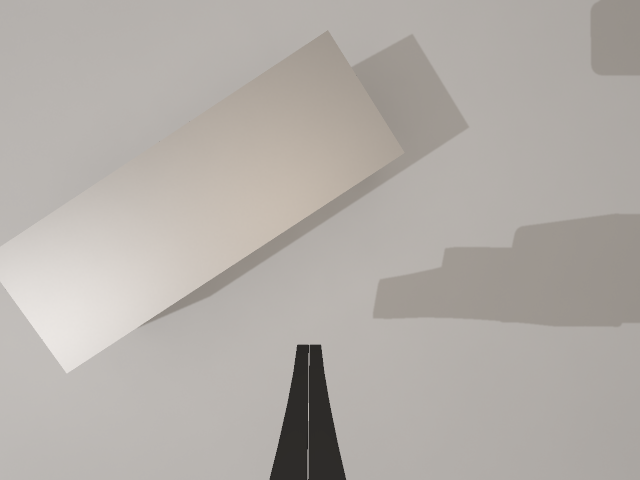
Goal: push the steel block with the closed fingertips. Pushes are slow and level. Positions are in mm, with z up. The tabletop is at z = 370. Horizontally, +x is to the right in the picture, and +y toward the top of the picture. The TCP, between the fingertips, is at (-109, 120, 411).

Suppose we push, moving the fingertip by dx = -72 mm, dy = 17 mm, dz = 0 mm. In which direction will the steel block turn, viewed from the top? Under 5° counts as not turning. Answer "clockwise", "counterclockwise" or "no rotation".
clockwise
